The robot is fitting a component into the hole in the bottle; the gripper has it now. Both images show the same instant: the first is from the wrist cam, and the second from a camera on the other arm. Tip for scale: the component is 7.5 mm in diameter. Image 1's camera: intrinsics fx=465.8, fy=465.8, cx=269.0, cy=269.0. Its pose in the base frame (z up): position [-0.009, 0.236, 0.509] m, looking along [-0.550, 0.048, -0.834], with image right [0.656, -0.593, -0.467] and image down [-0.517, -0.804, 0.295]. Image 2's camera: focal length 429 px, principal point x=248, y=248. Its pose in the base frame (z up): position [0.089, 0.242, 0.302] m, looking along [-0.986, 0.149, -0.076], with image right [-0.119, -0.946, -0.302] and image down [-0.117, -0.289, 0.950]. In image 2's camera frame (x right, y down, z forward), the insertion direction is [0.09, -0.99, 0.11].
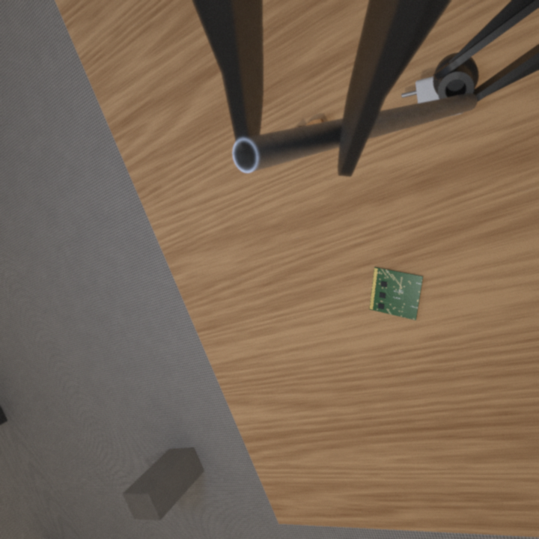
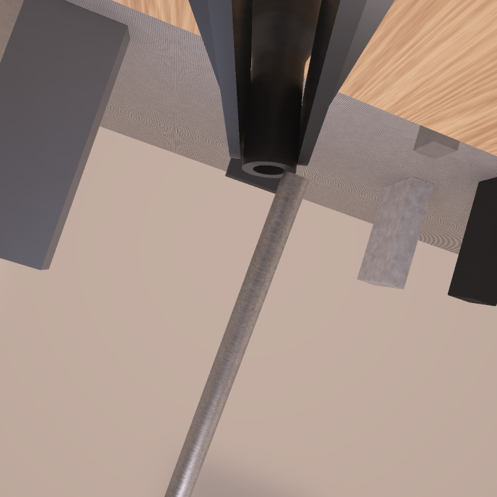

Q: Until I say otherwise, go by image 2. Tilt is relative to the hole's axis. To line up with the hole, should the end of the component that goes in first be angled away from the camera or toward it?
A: away

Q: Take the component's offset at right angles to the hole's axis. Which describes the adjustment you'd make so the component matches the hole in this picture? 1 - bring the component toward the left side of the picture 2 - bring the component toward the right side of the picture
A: 1

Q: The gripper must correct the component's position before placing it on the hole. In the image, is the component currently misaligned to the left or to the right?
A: To the right

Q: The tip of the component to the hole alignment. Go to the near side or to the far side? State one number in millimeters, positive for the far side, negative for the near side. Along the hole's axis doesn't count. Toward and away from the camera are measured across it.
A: 1.6

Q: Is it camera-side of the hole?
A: Yes.

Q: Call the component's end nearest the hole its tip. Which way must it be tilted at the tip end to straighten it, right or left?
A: left

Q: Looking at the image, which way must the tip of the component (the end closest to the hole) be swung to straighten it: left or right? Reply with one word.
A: left

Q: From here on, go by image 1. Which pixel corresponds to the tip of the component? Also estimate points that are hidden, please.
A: x=468, y=102

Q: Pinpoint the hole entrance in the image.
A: x=455, y=89

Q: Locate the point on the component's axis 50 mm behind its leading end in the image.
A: x=425, y=112

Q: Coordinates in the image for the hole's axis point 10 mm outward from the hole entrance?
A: x=455, y=93

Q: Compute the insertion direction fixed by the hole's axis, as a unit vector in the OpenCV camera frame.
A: [0.33, -0.46, 0.82]

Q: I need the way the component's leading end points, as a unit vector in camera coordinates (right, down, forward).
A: [0.63, -0.33, 0.71]

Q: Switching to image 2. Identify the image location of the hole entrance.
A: x=268, y=170

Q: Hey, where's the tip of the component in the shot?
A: x=296, y=175

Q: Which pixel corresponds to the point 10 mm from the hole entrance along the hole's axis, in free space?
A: x=265, y=205

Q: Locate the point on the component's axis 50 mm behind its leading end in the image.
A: x=235, y=340

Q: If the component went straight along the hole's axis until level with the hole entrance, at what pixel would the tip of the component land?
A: x=297, y=170

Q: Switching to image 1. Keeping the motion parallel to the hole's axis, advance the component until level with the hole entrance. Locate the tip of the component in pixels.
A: x=468, y=101
